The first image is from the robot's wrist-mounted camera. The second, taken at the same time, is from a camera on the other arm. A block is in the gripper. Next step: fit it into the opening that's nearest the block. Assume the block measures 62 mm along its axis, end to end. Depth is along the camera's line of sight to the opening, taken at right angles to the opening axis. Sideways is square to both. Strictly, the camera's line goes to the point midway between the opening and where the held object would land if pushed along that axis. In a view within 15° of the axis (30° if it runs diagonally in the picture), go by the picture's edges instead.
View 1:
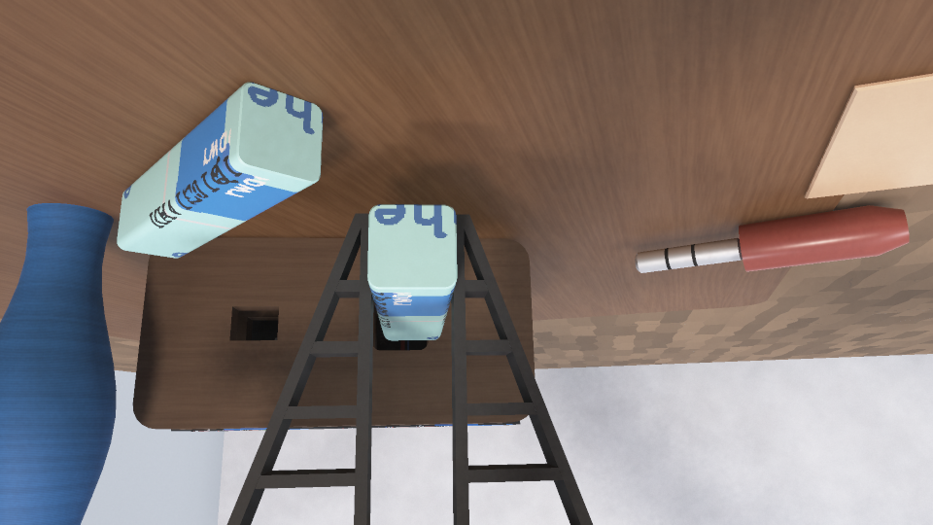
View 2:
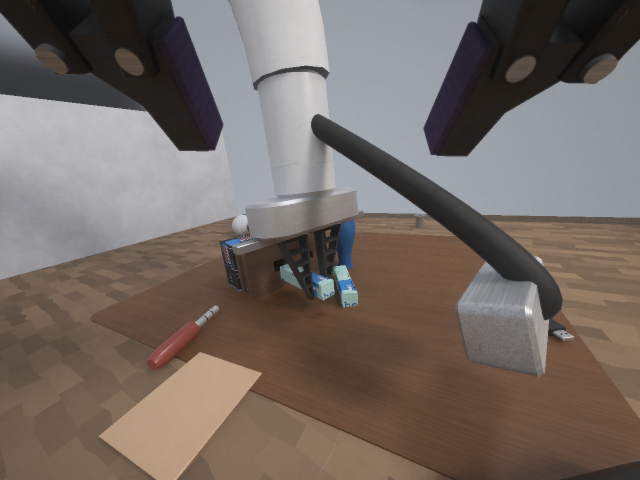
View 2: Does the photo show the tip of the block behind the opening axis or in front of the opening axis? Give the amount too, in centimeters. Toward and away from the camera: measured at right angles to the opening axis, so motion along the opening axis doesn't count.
In front, 0.27 cm
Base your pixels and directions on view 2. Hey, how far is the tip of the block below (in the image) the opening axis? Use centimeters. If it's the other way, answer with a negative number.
0.21
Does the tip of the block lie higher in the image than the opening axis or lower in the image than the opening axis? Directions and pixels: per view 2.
Lower
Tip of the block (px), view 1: (412, 312)
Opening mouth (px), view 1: (400, 322)
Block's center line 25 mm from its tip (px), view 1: (412, 292)
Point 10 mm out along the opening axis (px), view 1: (399, 316)
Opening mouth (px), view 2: (280, 266)
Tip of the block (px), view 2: (286, 271)
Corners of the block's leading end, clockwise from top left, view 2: (279, 267), (291, 262), (292, 275), (281, 280)
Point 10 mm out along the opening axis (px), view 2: (285, 268)
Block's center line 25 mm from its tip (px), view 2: (301, 277)
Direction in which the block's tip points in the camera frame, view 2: [-0.66, -0.16, 0.73]
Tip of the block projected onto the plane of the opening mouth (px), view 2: (277, 267)
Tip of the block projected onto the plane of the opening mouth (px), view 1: (412, 322)
